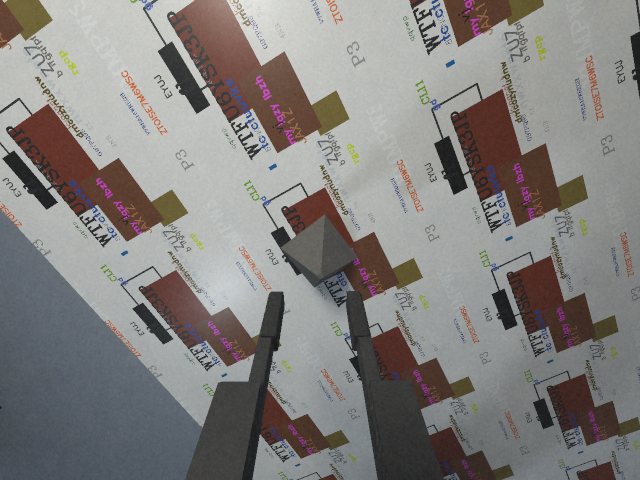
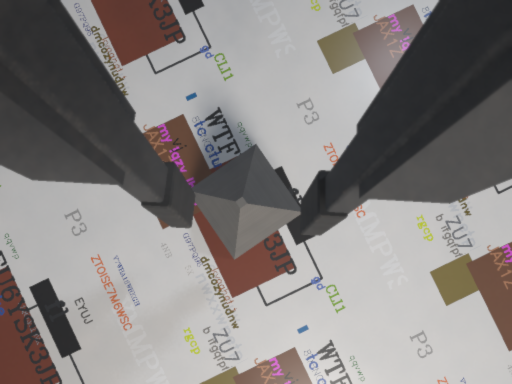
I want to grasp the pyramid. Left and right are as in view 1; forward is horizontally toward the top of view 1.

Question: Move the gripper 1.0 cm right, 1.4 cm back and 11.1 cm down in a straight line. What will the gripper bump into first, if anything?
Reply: The pyramid
